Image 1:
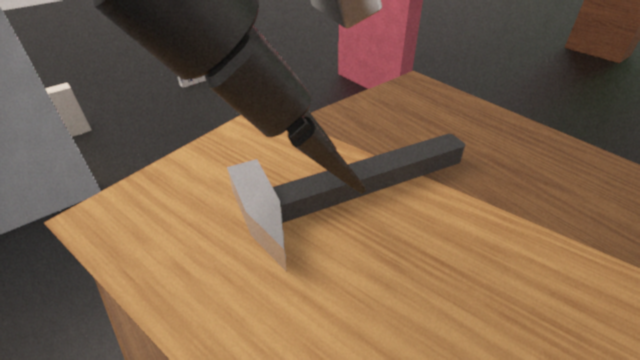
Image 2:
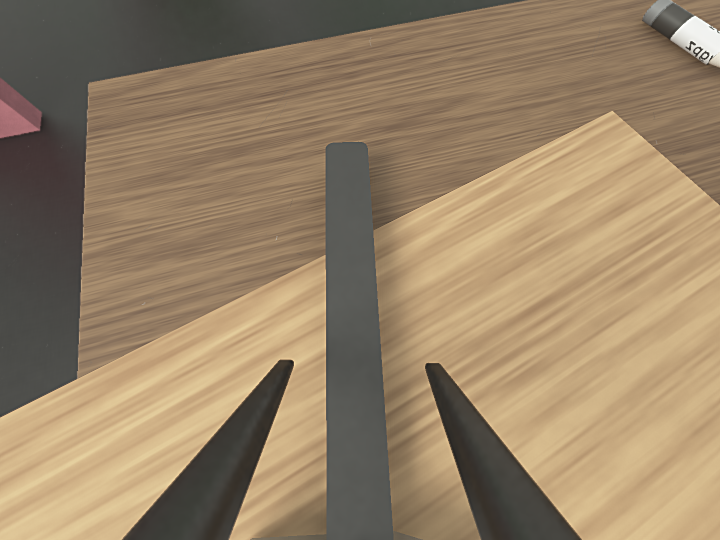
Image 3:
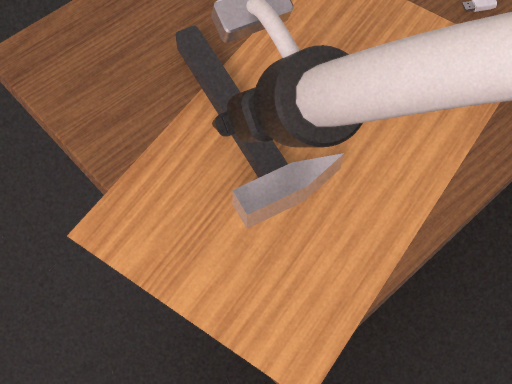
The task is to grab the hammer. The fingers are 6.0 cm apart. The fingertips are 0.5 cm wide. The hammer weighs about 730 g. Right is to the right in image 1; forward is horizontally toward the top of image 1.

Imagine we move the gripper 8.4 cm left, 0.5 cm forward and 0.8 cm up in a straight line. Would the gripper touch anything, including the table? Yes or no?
No
